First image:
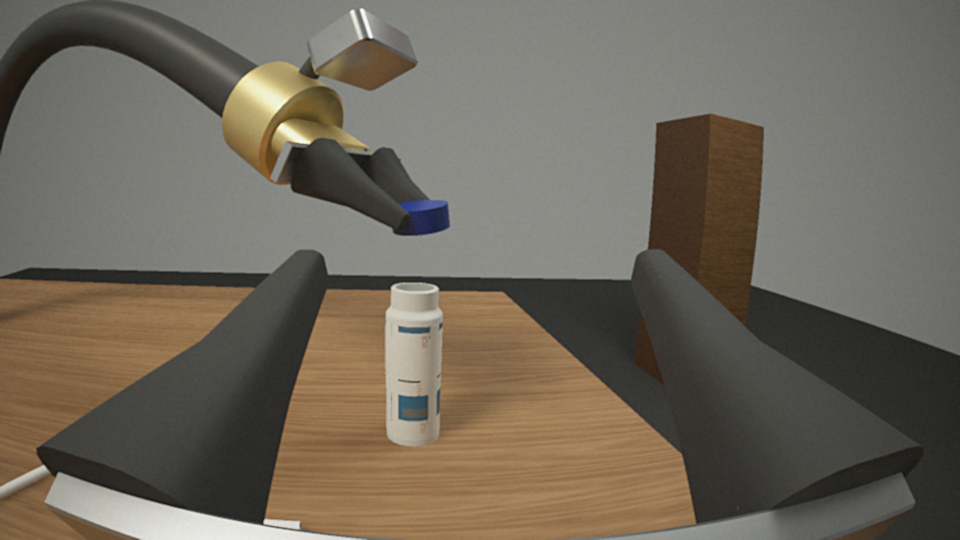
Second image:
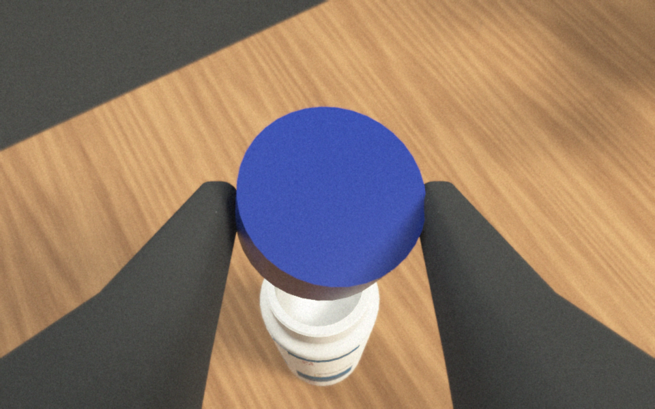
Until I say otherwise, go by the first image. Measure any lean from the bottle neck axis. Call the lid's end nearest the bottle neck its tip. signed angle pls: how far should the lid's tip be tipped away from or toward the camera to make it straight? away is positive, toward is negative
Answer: -8°
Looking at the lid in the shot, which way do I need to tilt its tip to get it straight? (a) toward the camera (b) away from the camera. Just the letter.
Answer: a
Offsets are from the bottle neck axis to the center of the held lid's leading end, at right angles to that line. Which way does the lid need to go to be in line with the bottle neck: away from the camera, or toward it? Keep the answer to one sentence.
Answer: It needs to go away from the camera.
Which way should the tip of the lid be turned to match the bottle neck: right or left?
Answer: Left
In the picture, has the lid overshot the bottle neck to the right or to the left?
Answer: It has overshot to the right.
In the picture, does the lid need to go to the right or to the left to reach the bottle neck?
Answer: It needs to go to the left.
